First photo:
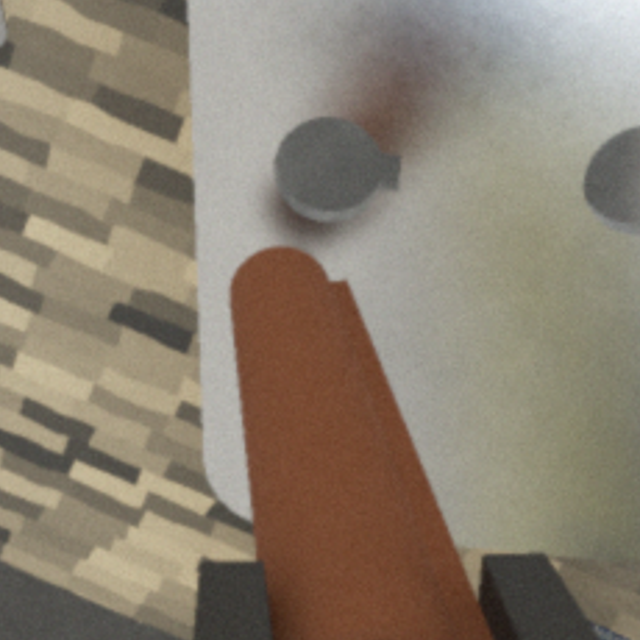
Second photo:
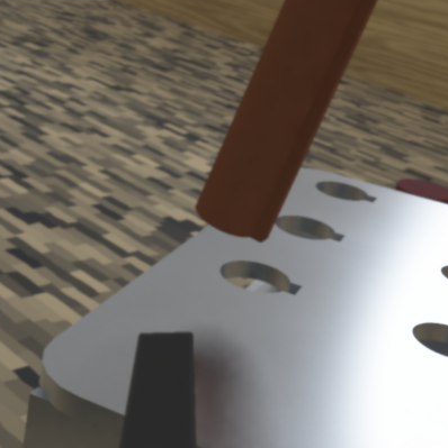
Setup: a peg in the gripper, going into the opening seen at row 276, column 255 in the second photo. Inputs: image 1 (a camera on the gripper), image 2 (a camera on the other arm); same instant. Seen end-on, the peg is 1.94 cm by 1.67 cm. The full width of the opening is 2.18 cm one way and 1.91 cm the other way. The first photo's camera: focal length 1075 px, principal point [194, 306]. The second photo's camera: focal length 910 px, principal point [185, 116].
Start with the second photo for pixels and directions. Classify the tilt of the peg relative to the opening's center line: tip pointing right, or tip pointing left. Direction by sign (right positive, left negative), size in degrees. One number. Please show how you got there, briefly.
Tip at [225, 221]
50 mm back along its center line: [307, 37]
If it were straight, that would be at [261, 24]
The difference has a component of 47.1 px right
At about 4.28 px/mm, that's 47.1 / 4.28 = 11.0 mm
Its tail end leans asin(11.0 / 50) = 13° that way, so its tip points left
So: -13
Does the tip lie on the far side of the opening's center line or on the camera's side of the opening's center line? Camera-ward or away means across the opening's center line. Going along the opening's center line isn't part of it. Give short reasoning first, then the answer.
The second photo: tip at [225, 221], opening at [255, 276]
The first photo: tip at [279, 292], opening at [328, 170]
Let g be the gap along the axis, d the offset away from the second photo's camera, and s the offset to the right in the second photo
s ≈ -10.1 mm
In the second photo it looks 11.6 mm out along the axis: 0.92 g + 0.4 d + 0.01 s = 11.6
In the first photo it looks 21.3 mm out along the axis: 0.34 g - 0.82 d - 0.46 s = 21.3
Solving: g = 18.3 mm, d = -12.7 mm
So: camera's side
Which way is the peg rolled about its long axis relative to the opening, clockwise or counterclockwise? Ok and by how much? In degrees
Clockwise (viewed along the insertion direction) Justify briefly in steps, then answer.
Across its tip, its midline runs from [194, 204] to [256, 238]
Matched to the opening, that would run from [194, 204] to [256, 238]
So it's rolled about 0°
So: 0°
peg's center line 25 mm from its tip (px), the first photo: [293, 354]
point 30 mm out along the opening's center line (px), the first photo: [310, 236]
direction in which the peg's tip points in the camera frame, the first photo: [-0.01, -0.37, 0.93]
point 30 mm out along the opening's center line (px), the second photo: [276, 170]
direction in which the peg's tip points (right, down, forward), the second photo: [-0.37, 0.89, 0.25]
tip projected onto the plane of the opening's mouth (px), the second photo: [212, 288]
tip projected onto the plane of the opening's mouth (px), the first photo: [292, 249]
